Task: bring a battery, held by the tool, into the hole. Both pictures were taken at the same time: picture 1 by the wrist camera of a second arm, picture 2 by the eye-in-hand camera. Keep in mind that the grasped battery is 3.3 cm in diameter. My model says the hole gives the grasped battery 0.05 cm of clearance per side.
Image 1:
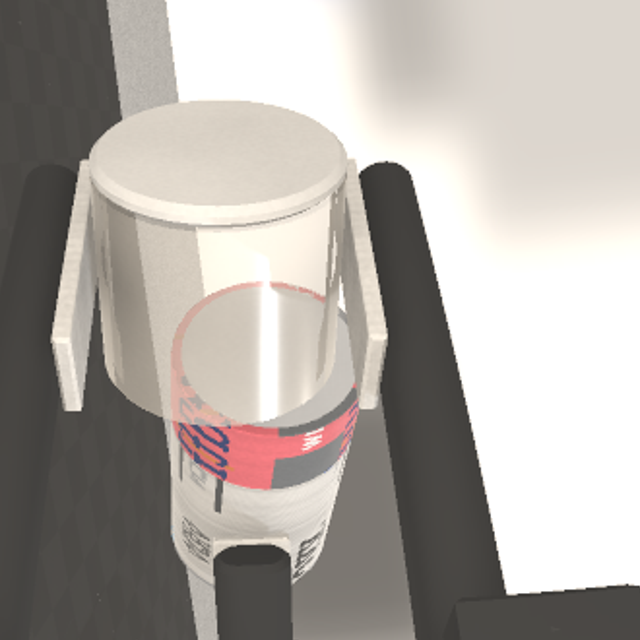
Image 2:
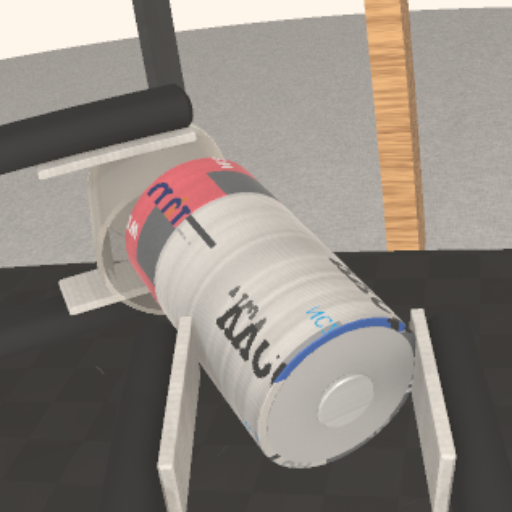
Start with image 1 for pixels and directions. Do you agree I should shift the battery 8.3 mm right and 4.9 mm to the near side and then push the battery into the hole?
Not yet. That move goes the wrong way. Tilt the battery's back end 3° right and 15° to the near side, pivoting on its tip. Shift the battery 8.3 mm left and 4.9 mm to the near side. Then guide it straight in.
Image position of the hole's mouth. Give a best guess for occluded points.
x=219, y=350
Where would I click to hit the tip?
x=270, y=353
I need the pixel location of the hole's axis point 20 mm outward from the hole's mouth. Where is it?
x=220, y=442
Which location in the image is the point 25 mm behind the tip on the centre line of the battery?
x=260, y=435
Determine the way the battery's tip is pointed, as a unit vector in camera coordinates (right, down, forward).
[0.04, -0.69, -0.72]
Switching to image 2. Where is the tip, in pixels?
x=195, y=224
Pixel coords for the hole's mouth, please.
x=175, y=250
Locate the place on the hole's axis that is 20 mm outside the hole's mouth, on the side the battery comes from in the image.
x=189, y=300
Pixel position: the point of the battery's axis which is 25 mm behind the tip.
x=246, y=285
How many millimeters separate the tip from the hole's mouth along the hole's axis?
4.2 mm
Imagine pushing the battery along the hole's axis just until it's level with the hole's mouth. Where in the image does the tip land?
x=192, y=215
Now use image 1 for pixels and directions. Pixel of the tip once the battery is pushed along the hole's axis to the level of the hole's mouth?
x=271, y=333
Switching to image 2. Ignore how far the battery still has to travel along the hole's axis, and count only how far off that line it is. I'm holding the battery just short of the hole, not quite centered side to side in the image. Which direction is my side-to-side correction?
Leftward.
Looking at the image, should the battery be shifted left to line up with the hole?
Yes
